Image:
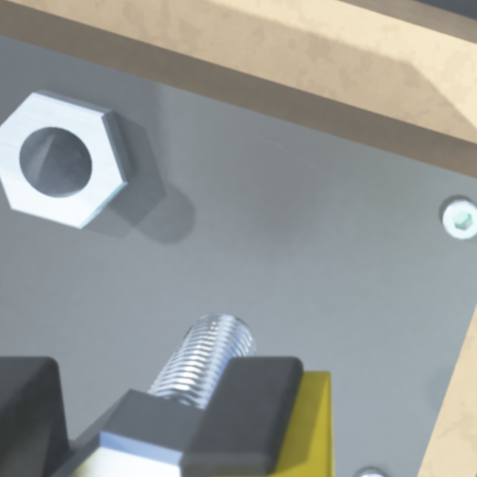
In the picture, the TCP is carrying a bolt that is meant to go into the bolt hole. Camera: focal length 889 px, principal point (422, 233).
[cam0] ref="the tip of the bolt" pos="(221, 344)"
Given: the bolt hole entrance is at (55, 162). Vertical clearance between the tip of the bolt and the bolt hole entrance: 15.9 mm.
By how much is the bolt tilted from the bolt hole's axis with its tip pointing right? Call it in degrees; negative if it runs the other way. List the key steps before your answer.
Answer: Tip at (221, 344)
20 mm back along its center line: (173, 432)
If it were straight, that would be at (173, 432)
The difference has a component of 0.0 px right
At about 11.09 px/mm, that's 0.0 / 11.09 = 0.0 mm
Its rear end leans asin(0.0 / 20) = 0° that way
Answer: 0
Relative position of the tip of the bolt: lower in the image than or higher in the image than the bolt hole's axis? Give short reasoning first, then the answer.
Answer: Tip at (221, 344), bolt hole at (55, 162)
Gap along the axis ≈ 15.9 mm
Pushed straight in, it lands at (248, 294)
Its miss has a component of 132.1 px toward the bottom of the picture
Scale that way ≈ 7.64 px/mm
Offset = 132.1 / 7.64 = 17.3 mm
Answer: Lower
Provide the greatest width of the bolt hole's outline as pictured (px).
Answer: 77
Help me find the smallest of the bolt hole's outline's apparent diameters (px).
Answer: 68
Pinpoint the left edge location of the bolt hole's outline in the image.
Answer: (19, 162)
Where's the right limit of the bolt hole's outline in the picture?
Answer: (92, 162)
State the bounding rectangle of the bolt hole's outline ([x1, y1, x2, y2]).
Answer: [18, 126, 92, 198]
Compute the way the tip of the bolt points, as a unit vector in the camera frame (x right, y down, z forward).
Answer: [0.00, -0.28, 0.96]
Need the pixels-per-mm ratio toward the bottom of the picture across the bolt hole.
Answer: 8.0
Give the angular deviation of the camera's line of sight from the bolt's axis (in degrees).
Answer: 26
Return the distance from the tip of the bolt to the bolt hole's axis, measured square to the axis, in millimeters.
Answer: 28.6
